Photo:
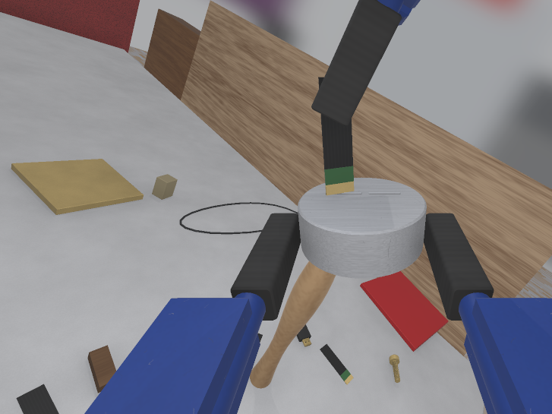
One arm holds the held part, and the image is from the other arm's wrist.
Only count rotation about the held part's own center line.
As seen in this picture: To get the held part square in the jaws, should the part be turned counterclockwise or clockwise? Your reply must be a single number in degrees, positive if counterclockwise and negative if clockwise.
-23
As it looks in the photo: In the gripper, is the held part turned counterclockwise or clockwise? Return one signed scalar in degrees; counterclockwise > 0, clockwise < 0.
23
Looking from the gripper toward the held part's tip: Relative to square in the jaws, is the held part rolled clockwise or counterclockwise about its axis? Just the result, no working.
counterclockwise
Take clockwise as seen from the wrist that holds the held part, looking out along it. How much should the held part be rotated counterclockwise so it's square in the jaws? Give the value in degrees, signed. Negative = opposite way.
-23
